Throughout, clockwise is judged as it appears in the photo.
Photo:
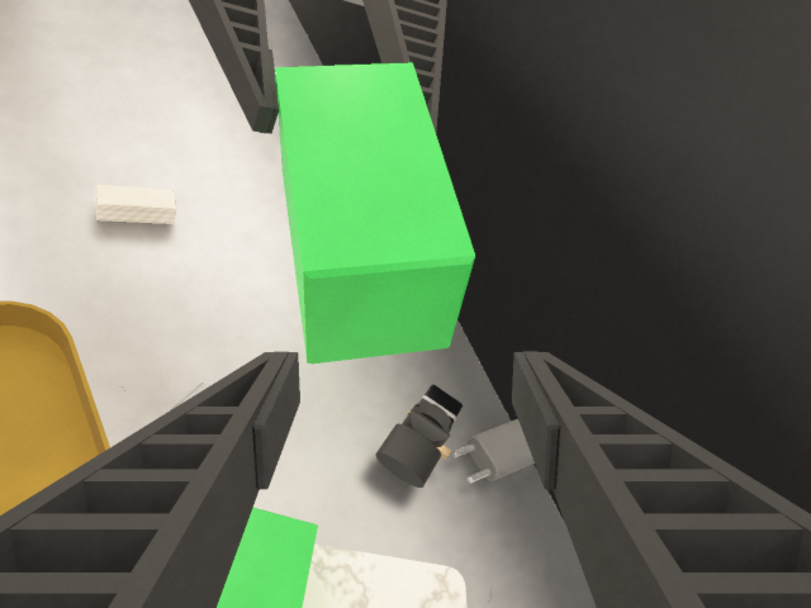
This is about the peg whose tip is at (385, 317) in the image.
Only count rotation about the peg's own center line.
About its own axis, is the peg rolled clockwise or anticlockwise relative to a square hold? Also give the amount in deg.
17 deg anticlockwise
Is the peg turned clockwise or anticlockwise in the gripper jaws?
Anticlockwise
